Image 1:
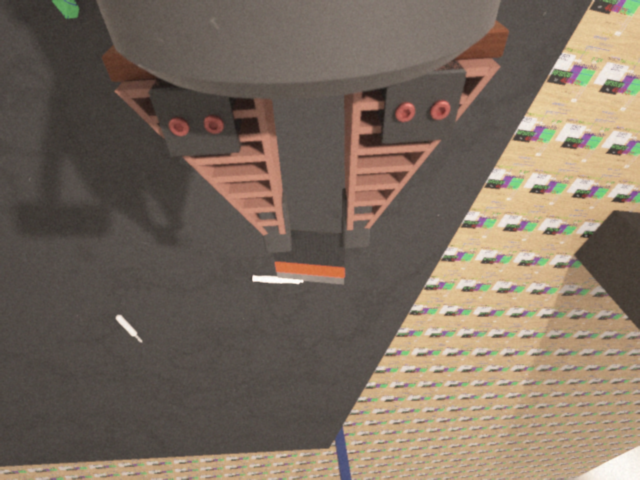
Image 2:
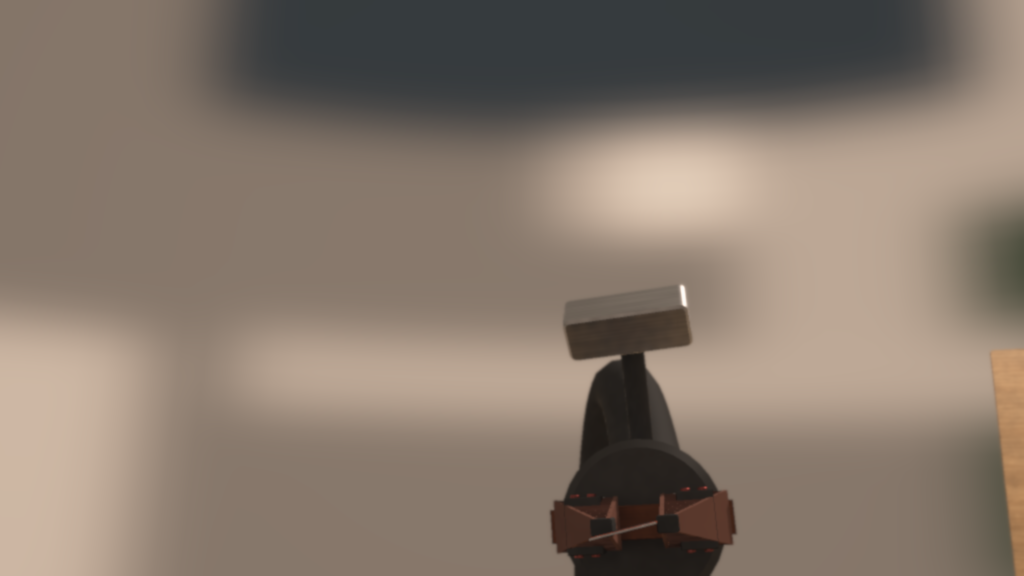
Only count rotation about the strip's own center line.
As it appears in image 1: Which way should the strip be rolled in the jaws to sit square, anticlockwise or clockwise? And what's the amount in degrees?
Anticlockwise, 11 degrees
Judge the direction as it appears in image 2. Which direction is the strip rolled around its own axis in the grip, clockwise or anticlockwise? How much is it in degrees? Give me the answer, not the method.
Anticlockwise, 11 degrees
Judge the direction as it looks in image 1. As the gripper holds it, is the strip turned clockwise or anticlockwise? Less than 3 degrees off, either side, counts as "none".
Clockwise
